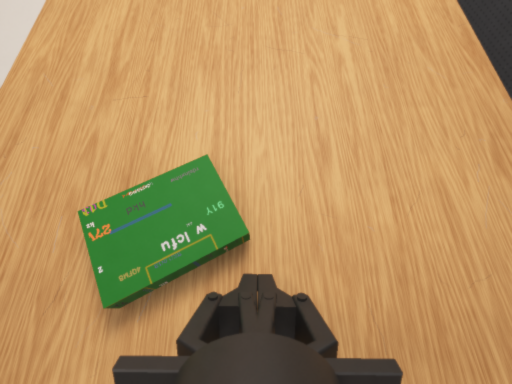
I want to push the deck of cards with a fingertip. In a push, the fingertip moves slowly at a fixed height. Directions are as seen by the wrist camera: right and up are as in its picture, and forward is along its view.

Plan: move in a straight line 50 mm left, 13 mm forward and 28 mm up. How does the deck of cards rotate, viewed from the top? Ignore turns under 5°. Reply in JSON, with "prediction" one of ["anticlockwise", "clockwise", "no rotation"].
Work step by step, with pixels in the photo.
The push goes from (257, 287) to (174, 233).
In the photo, it goes mostly left.
The center of mass is at (166, 225).
The push's line passes through the center of mass.
Pushing left, through the center of mass, slides it with almost no turn.
Answer: {"prediction": "no rotation"}
